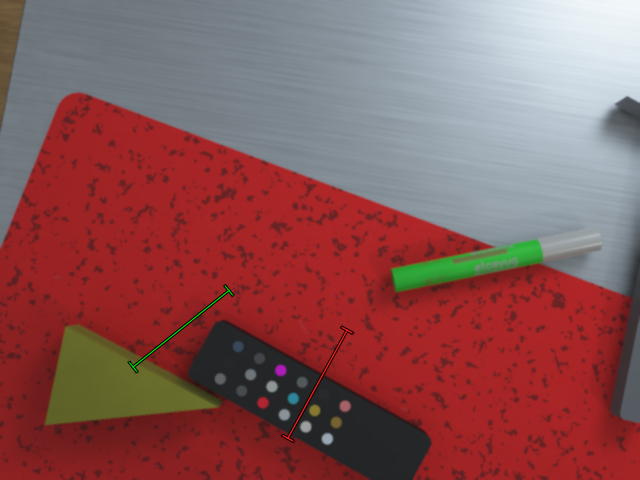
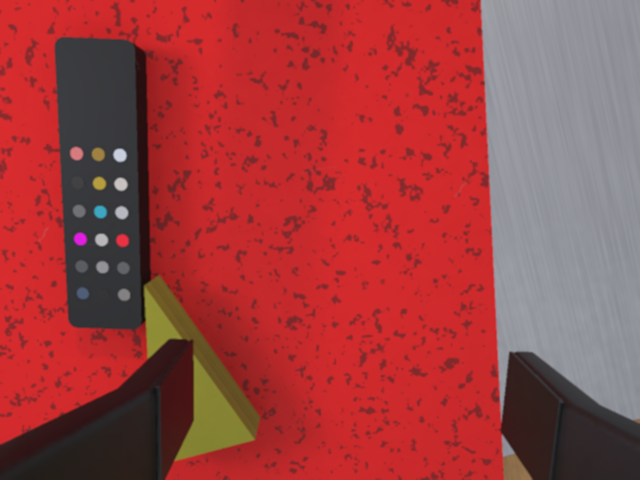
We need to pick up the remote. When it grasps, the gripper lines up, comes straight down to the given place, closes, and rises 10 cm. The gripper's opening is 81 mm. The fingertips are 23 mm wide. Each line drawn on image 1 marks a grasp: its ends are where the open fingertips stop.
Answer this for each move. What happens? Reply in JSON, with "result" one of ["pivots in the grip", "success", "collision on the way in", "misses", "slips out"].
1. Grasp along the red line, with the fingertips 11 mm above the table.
{"result": "success"}
